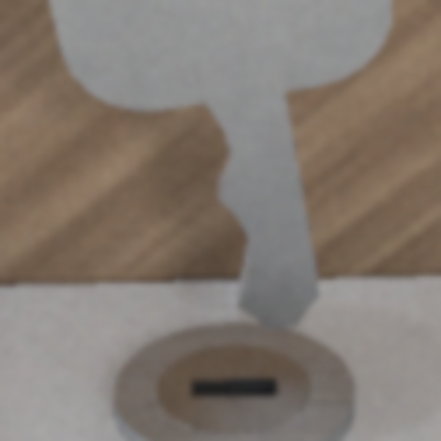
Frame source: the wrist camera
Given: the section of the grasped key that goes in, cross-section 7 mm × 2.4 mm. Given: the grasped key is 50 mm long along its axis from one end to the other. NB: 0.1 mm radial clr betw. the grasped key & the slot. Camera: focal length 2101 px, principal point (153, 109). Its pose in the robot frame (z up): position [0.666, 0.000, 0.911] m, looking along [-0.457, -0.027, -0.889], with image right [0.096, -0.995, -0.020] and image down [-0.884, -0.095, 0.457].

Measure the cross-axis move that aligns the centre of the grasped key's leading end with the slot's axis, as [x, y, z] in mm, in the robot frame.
[-0.6, 4.3, 4.6]
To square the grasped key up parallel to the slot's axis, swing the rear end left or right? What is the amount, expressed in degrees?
right, 8°
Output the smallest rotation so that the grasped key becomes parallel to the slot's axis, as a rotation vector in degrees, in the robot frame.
[-1, 6, -8]
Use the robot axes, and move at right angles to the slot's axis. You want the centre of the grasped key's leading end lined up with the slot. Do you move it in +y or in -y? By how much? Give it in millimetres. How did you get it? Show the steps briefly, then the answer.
Move right ≈ -4.2 mm, along [0.13, -0.99, 0.01]
Move away from the camera ≈ -4.7 mm, along [0.00, -0.01, -1.00]
y: -4.2 × -0.99 + -4.7 × -0.01 = 4.2 mm
Answer: +y, 4.2 mm
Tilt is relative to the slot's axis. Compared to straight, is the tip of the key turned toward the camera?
No
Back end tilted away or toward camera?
toward
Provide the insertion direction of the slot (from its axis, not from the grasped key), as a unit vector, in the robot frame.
[-0.99, -0.13, 0.00]
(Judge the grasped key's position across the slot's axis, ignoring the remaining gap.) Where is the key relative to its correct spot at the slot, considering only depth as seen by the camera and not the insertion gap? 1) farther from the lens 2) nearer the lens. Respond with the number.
1
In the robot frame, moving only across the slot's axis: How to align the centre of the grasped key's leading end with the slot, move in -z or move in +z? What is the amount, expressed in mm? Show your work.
Move right ≈ -4.2 mm, along [0.13, -0.99, 0.01]
Move away from the camera ≈ -4.7 mm, along [0.00, -0.01, -1.00]
z: -4.2 × 0.01 + -4.7 × -1.0 = 4.7 mm
Answer: +z, 4.7 mm
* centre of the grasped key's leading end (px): (282, 319)
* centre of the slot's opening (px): (233, 388)
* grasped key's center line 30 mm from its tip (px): (226, 22)
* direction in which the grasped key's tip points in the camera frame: [0.18, 0.82, 0.54]
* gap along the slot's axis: 3.8 mm
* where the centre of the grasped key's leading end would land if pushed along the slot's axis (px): (283, 356)
